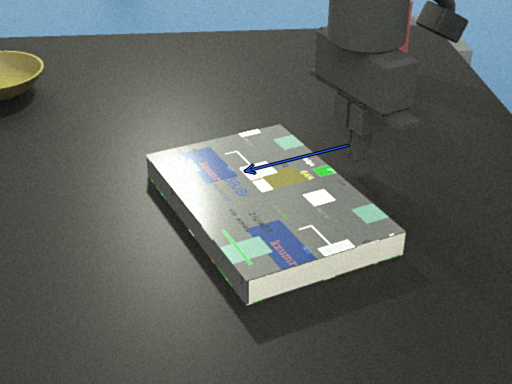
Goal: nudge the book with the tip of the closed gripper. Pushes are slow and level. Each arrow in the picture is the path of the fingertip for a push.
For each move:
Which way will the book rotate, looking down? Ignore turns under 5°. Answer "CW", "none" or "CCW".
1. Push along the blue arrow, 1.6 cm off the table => CCW
